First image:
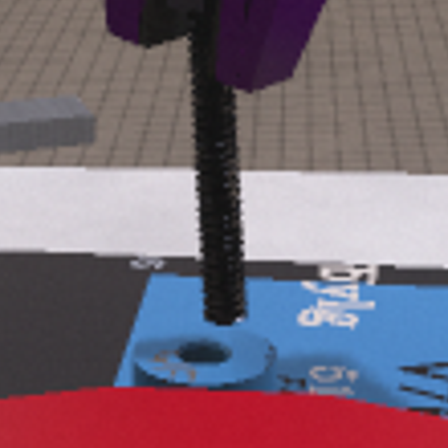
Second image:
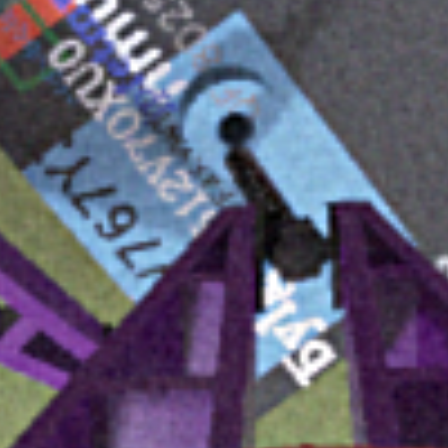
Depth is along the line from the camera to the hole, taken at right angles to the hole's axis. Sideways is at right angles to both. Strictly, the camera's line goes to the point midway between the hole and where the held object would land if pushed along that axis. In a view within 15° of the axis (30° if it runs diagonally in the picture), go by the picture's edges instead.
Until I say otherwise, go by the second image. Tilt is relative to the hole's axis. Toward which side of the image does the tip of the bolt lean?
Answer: Left
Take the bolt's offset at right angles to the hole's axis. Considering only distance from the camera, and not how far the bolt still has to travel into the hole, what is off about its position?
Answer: It is too far from the camera
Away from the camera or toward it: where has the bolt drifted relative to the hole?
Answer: Away from it
